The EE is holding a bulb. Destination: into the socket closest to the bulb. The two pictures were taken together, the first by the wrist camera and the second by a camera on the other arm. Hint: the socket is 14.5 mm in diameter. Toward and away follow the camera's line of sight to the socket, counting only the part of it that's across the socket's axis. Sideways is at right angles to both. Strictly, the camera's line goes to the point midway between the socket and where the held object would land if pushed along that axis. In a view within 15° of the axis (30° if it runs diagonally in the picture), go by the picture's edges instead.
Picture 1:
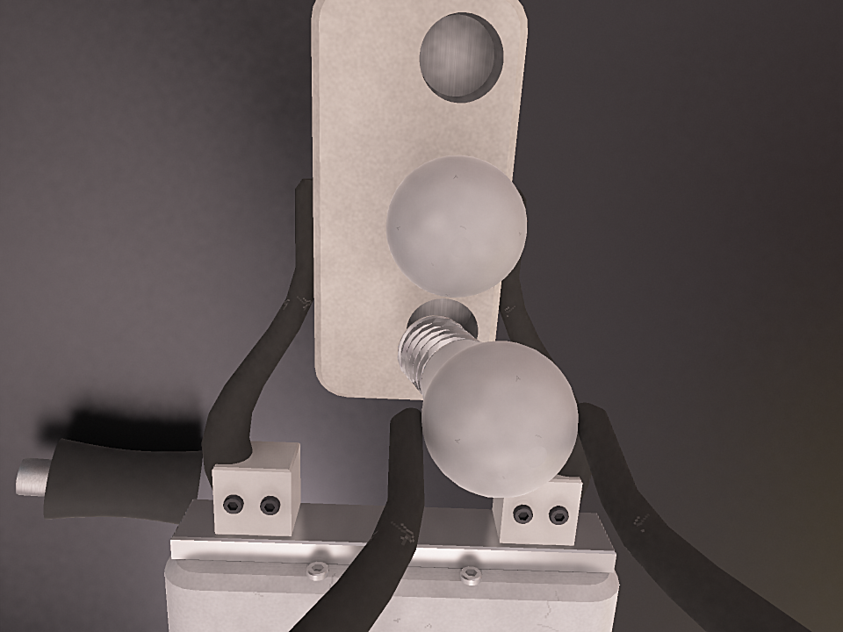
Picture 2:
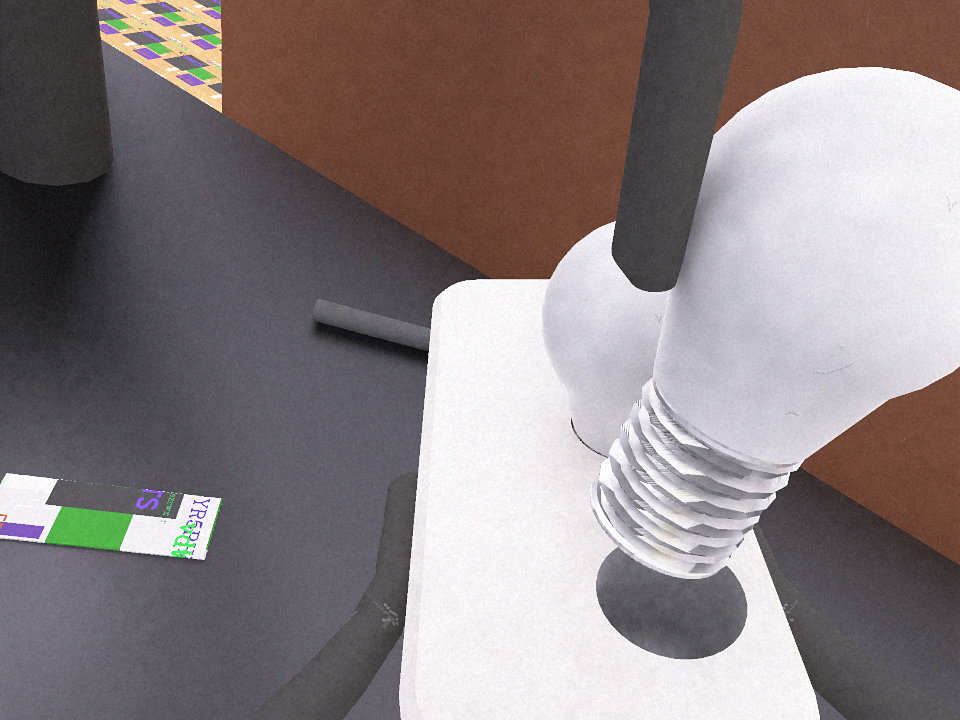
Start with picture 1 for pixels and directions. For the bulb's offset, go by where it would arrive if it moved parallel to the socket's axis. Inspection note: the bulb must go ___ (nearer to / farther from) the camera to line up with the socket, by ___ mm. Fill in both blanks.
Farther from, 1.0 mm
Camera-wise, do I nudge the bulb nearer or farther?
farther
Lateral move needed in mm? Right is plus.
2.4 mm
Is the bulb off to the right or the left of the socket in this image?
The left
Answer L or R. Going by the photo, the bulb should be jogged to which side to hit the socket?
R
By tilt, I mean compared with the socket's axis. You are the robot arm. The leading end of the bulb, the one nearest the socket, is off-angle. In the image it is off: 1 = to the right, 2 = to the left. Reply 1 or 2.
2
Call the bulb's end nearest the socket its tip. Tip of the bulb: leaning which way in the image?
Left
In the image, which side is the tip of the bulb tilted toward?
Left
